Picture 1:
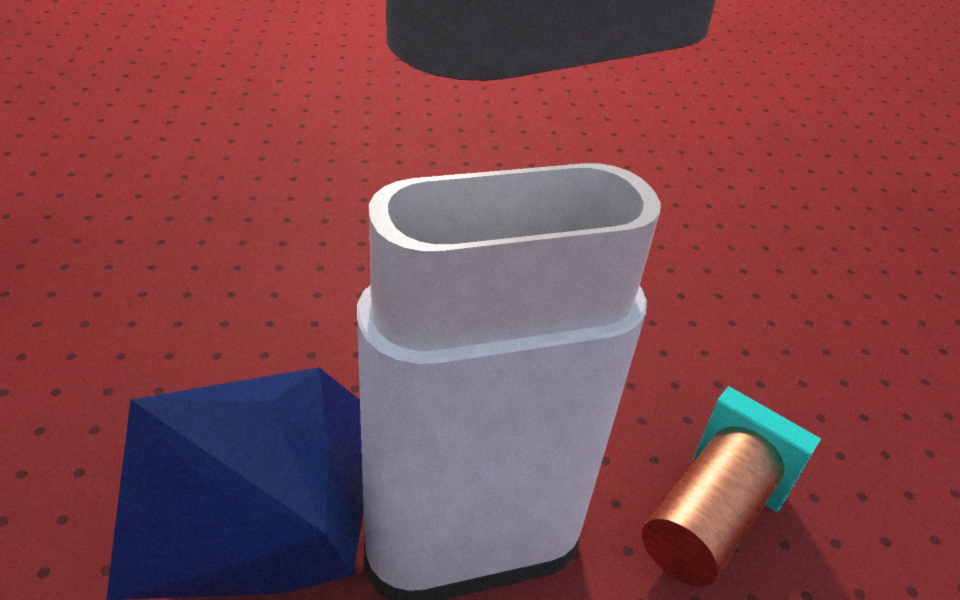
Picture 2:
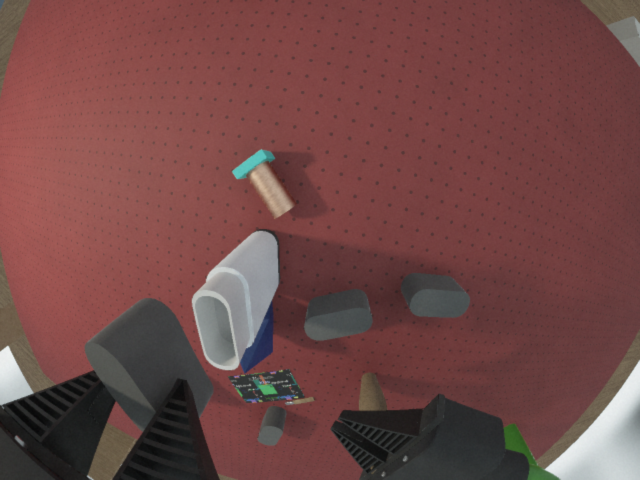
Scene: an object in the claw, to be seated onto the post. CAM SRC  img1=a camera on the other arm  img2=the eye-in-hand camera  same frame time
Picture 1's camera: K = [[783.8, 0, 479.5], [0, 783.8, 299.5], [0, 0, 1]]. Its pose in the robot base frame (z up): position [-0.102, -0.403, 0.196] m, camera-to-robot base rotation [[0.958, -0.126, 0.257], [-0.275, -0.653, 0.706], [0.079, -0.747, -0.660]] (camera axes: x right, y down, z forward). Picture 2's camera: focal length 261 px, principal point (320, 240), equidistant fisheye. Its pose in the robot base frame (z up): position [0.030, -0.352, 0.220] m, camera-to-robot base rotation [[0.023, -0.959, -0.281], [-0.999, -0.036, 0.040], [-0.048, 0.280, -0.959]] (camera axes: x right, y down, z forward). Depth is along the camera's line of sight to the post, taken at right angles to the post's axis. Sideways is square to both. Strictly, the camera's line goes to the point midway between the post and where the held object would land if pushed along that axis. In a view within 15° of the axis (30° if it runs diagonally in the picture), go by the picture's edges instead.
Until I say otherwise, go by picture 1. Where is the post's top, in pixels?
(518, 203)
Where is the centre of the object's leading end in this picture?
(554, 33)
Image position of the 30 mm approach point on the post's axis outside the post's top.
(540, 44)
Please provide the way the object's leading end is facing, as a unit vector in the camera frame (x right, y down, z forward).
[-0.06, 0.77, 0.63]
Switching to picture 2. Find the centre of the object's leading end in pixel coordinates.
(174, 353)
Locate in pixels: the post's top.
(215, 334)
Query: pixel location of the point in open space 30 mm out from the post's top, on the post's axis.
(192, 370)
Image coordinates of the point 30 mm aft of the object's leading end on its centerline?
(139, 396)
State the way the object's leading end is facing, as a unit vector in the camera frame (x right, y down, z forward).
[0.09, -0.28, 0.96]
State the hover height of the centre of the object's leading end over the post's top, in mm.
27 mm
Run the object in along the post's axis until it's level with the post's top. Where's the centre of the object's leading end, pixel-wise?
(198, 322)
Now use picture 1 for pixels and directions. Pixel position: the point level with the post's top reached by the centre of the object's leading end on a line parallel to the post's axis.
(534, 171)
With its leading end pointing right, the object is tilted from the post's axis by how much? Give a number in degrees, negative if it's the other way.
1
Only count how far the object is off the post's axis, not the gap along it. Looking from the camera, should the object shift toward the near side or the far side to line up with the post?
Near side
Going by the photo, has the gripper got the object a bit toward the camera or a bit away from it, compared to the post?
A bit away from the camera, 11 mm.
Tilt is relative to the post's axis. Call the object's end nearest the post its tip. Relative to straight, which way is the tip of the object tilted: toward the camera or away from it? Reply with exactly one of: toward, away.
toward
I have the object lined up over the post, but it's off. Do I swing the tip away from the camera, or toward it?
Away from the camera.
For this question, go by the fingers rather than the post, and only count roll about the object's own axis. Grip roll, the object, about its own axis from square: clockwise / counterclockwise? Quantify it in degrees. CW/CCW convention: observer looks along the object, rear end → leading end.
Counterclockwise, 13°
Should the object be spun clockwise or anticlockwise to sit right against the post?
clockwise
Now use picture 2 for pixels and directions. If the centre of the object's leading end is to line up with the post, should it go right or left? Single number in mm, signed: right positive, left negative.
12
